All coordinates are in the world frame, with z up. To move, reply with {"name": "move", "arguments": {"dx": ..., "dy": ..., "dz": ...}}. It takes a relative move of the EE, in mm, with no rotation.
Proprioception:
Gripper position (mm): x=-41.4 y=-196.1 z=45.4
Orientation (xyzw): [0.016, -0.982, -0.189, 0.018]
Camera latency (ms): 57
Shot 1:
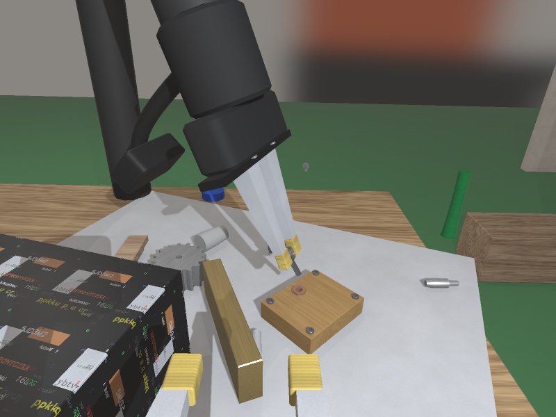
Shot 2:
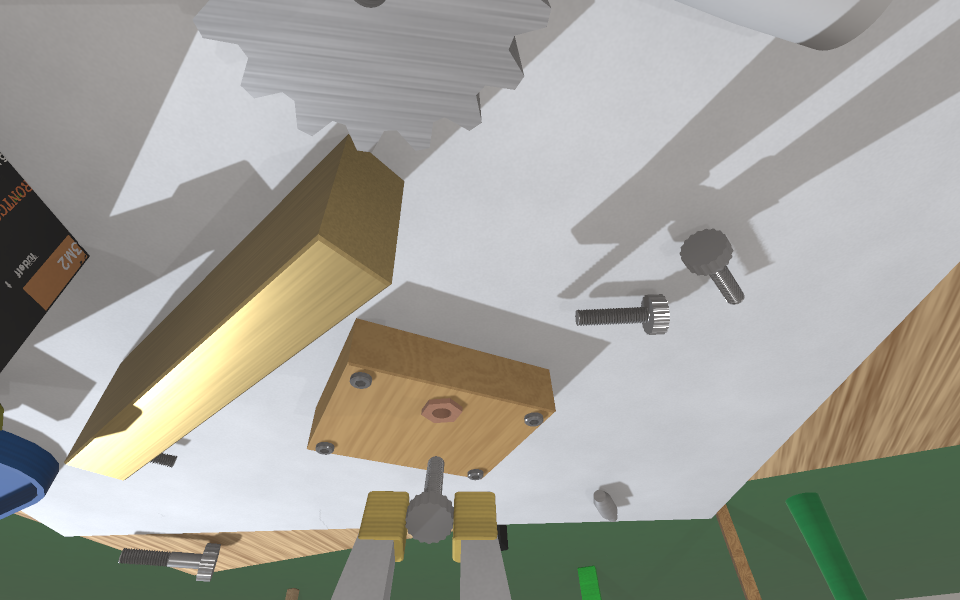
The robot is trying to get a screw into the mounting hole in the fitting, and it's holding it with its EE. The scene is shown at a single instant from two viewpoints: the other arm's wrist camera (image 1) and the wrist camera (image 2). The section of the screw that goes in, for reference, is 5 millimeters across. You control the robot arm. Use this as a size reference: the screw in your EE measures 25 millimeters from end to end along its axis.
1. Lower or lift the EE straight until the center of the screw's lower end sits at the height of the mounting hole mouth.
{"name": "move", "arguments": {"dx": 0.0, "dy": 0.0, "dz": -16.8}}
